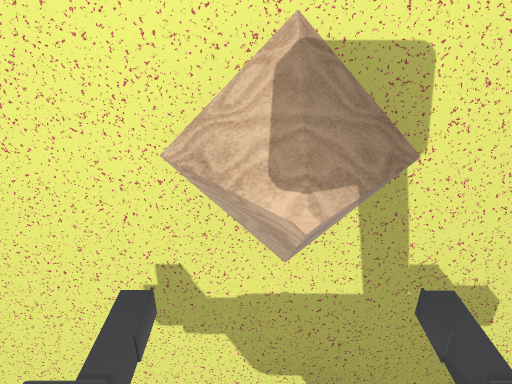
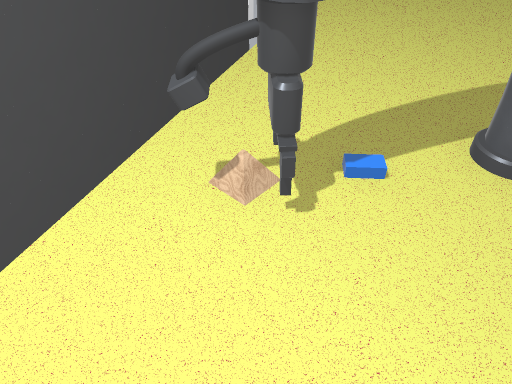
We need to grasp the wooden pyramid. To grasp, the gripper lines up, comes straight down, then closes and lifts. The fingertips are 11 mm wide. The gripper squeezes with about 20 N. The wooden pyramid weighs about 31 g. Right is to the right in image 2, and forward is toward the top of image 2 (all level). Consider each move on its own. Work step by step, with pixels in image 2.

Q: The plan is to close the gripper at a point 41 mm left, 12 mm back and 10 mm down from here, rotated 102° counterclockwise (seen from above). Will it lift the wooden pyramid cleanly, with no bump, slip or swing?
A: Open fingertips: [206, 185] and [280, 173]
Their height above the table: 11 mm
Way in: clear.
The fingers overlap it by 26 mm from their tips.
They meet a corner or a slope.
That's too steep for friction to hold.
Answer: No.

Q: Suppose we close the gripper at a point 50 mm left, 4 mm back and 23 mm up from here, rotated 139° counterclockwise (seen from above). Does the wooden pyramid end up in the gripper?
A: Open fingertips: [206, 169] and [258, 134]
Their height above the table: 44 mm
Way in: clear.
Between the pads: nothing. They close 2 mm short of it.
Answer: No

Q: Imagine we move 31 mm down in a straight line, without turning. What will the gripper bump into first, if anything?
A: Path of the gripper's tip: [280, 165] to [280, 187]
Height above the table: 21 mm to -10 mm
After 22 mm, a finger hits the table at [273, 159].
Answer: The table
